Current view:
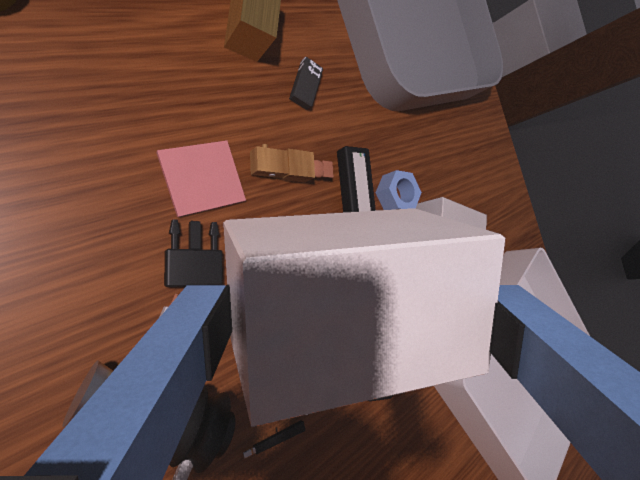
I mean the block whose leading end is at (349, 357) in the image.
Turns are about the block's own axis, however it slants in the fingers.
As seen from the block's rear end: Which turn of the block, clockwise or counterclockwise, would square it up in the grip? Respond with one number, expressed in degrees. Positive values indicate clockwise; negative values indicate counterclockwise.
18
